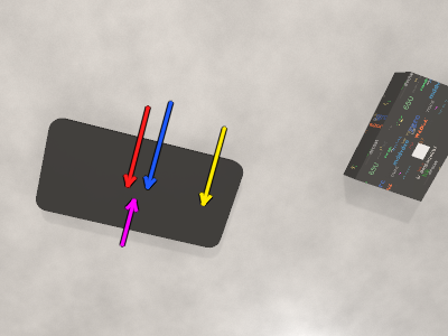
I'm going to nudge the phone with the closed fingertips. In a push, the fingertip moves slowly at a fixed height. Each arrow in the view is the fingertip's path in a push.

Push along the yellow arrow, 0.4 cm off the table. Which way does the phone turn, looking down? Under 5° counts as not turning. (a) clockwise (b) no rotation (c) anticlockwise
a
